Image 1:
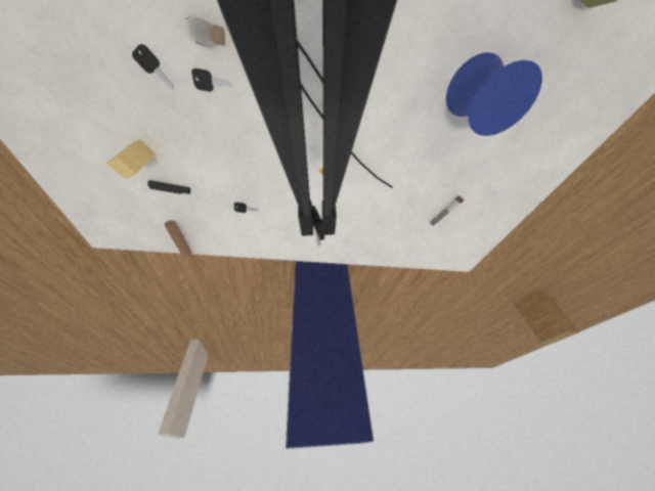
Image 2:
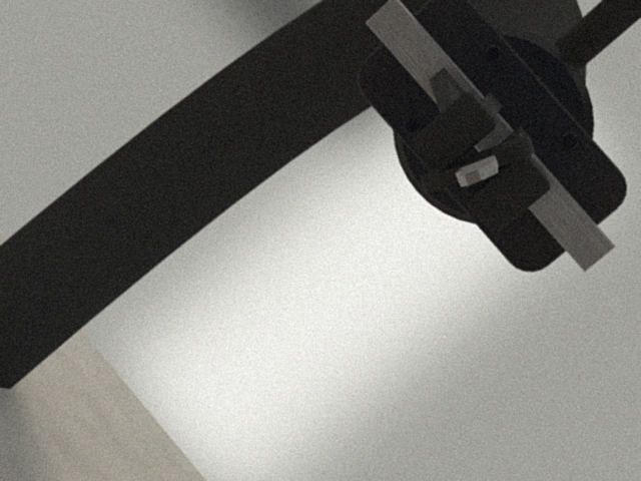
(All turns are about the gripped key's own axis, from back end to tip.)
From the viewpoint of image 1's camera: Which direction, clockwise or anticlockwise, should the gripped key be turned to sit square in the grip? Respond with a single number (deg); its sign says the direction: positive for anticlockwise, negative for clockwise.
-19.8

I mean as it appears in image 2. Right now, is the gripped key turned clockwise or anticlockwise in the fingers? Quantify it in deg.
19.8 degrees clockwise
